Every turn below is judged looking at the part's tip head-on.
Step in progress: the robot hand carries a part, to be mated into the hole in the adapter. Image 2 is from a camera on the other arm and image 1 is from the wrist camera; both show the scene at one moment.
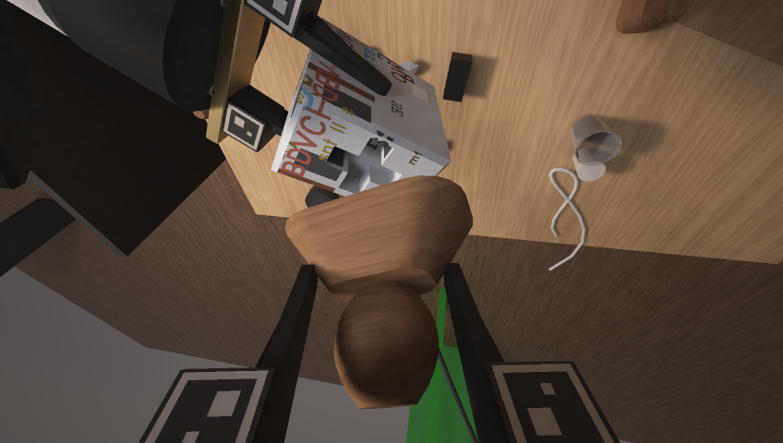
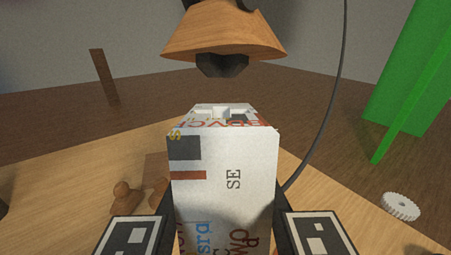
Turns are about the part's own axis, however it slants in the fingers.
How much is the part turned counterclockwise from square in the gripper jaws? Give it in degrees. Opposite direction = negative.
-23
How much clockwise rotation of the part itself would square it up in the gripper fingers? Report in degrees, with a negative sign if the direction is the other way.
-23
